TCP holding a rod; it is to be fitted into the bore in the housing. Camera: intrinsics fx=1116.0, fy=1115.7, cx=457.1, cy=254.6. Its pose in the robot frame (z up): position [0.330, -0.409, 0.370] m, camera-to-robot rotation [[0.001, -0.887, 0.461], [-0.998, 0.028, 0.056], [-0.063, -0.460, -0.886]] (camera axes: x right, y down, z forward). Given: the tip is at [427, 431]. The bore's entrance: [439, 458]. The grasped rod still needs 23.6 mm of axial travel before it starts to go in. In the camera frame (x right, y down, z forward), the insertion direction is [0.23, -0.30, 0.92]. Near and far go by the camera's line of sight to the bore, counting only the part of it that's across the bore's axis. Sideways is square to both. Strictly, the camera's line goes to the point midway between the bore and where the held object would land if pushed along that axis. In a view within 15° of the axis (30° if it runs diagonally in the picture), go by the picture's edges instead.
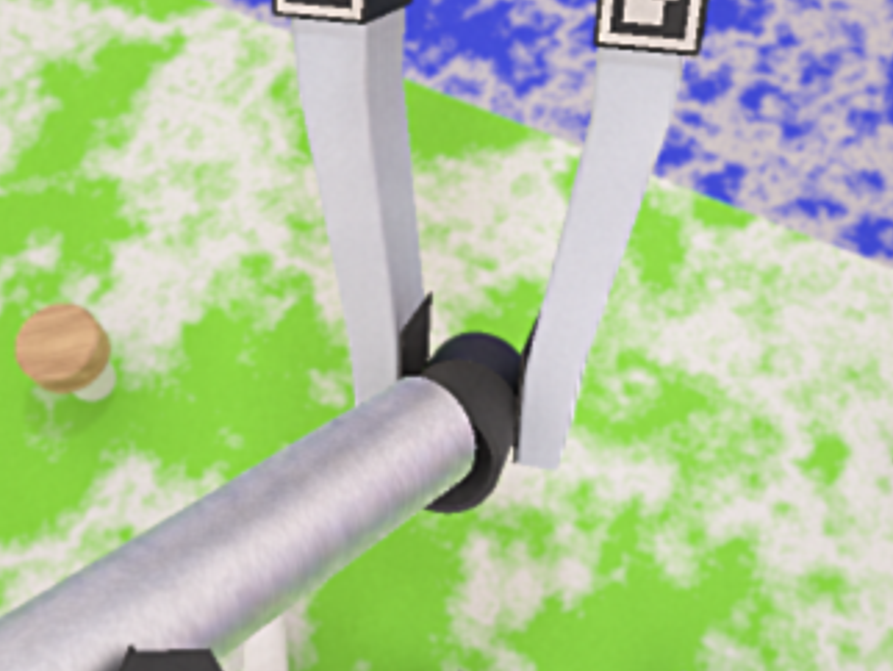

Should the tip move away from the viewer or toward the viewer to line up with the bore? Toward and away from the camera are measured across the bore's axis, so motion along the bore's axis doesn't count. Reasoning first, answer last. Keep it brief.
Tip at [427, 431], bore at [439, 458]
Gap along the axis ≈ 23.6 mm
Pushed straight in, it lands at [462, 369]
Its miss has a component of 88.5 px toward the viewer
Scale that way ≈ 4.97 px/mm
Offset = 88.5 / 4.97 = 17.8 mm
So: away
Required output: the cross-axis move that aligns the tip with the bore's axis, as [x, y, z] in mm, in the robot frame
[-11.7, 5.0, -13.1]
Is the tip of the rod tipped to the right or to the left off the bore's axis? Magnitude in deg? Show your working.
Tip at [427, 431]
50 mm back along its center line: [173, 601]
If it were straight, that would be at [312, 631]
The difference has a component of 141.7 px to the left
At about 8.58 px/mm, that's 141.7 / 8.58 = 16.5 mm
Its tail end leans asin(16.5 / 50) = 19° that way, so its tip points to the right
So: right, 19°
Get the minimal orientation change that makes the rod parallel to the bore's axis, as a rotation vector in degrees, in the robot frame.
[16, 1, 16]
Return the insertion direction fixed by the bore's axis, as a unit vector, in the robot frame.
[0.70, -0.19, -0.69]
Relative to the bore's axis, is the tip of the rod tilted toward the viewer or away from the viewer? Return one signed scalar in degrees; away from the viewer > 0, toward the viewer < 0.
-12
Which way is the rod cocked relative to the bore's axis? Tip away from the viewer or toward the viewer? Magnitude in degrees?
toward, 12°
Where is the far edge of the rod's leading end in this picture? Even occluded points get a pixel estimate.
[410, 470]
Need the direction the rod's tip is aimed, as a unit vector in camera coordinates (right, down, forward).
[0.59, -0.29, 0.75]
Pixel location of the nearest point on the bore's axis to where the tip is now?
[402, 528]
